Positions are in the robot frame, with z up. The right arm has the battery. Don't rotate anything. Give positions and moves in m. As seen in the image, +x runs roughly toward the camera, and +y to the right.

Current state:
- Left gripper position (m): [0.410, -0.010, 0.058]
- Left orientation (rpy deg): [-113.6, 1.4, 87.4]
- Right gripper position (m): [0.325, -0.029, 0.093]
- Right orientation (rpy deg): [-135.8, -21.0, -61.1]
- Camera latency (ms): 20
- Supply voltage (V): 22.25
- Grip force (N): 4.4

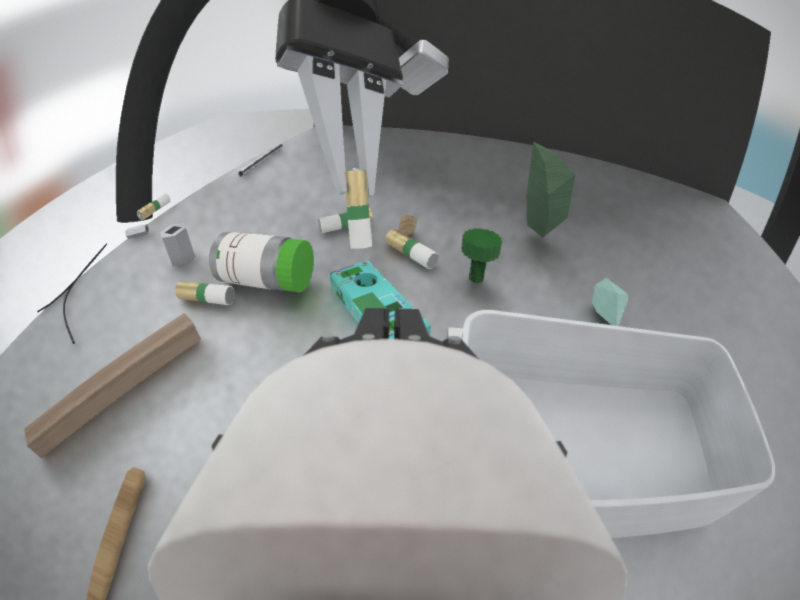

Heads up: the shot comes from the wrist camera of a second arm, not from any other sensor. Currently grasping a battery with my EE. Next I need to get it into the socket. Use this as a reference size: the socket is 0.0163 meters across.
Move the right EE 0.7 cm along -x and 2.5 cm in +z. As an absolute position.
[0.318, -0.029, 0.118]
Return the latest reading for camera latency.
20 ms
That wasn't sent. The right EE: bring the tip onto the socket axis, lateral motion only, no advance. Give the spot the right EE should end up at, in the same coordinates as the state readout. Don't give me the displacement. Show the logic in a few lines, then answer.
Now at [0.325, -0.029, 0.093]
Move by [0.003, 0.002, 0.000]
x: 0.325 + 0.003 = 0.328
y: -0.029 + 0.002 = -0.027
z: 0.093 + 0.000 = 0.093
Final answer: [0.328, -0.027, 0.093]
